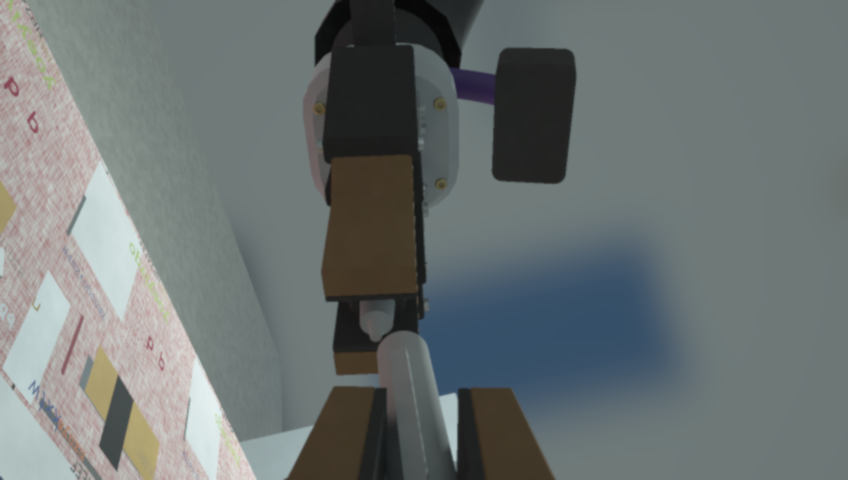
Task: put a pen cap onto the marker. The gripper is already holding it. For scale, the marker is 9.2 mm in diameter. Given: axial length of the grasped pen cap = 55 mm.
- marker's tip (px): x=375, y=337
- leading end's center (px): x=402, y=353
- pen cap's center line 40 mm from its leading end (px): x=420, y=468
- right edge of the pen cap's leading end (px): x=427, y=352
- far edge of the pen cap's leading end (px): x=402, y=375
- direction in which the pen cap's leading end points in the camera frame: [-0.11, -0.35, 0.93]
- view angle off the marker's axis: 43 degrees
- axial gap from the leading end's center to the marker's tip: 6.3 mm
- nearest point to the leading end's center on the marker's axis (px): x=374, y=355
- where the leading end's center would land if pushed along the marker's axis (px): x=402, y=335
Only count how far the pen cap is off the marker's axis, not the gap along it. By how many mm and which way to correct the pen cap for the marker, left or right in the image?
6.6 mm left
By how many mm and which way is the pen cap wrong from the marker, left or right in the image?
6.6 mm right
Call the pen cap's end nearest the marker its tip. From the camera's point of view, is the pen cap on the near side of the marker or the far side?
The near side.
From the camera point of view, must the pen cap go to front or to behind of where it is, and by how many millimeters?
To behind, 0.9 mm
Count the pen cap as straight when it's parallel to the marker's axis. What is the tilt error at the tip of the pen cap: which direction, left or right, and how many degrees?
Left, 4°
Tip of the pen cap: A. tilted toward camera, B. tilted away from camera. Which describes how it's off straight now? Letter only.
B
